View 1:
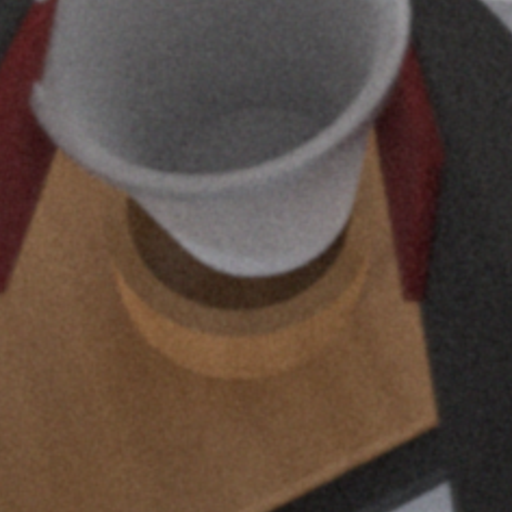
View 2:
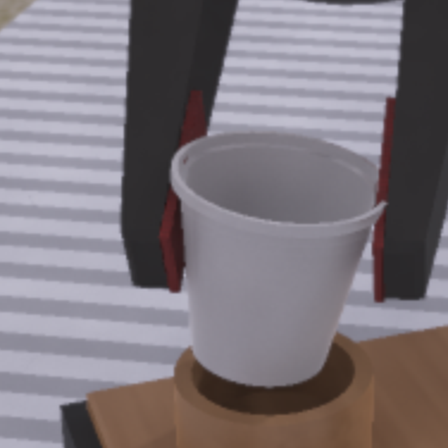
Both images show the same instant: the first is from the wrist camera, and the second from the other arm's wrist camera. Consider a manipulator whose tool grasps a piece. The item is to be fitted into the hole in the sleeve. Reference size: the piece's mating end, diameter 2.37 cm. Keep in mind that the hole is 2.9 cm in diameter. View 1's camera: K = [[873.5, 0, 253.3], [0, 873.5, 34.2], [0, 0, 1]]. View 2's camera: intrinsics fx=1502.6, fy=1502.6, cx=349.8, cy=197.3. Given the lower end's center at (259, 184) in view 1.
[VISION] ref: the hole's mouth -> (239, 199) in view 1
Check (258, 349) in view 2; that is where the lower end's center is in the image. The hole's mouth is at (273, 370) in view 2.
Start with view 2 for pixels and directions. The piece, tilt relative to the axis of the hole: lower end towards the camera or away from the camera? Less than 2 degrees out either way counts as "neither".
neither
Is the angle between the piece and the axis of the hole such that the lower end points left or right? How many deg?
Left, 8 degrees
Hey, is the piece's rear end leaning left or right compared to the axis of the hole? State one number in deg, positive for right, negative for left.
8
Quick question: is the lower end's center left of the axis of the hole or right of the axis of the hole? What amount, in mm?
Left, 2.5 mm
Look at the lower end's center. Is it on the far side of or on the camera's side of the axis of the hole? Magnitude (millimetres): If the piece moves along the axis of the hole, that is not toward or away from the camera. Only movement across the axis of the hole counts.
Far side, 0.3 mm
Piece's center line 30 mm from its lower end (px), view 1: (218, 39)
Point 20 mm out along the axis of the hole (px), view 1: (236, 116)
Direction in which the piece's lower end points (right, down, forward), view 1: [0.14, 0.60, 0.78]
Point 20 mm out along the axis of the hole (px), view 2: (271, 269)
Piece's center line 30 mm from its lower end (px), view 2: (279, 196)
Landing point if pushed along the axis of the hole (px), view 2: (259, 369)
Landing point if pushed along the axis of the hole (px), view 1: (258, 199)
